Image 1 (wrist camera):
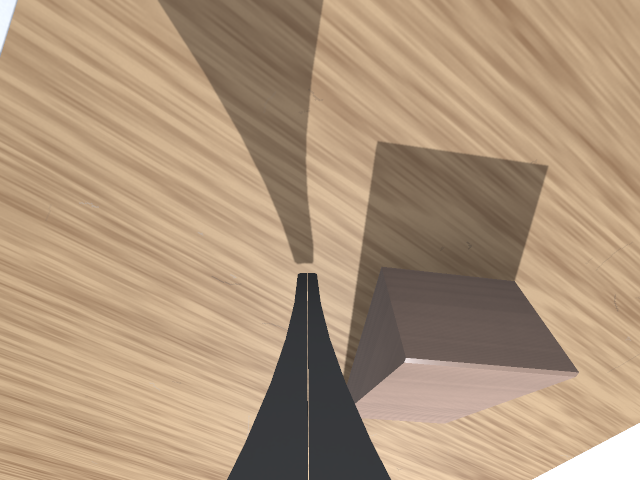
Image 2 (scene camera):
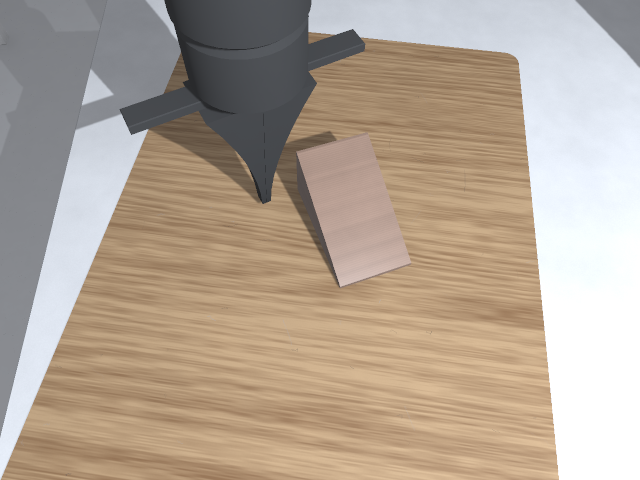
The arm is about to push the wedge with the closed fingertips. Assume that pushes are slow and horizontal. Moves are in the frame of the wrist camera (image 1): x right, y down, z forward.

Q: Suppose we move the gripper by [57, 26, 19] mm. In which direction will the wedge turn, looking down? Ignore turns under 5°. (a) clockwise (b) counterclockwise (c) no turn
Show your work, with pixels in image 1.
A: The push goes from [307, 279] to [448, 338].
In image 1, it goes mostly right.
The center of mass is at [434, 360]. Projected to the push's height, it's at [428, 343].
The push's line passes above the center of mass.
Pushing right, above the center of mass, turns it clockwise.
Answer: a
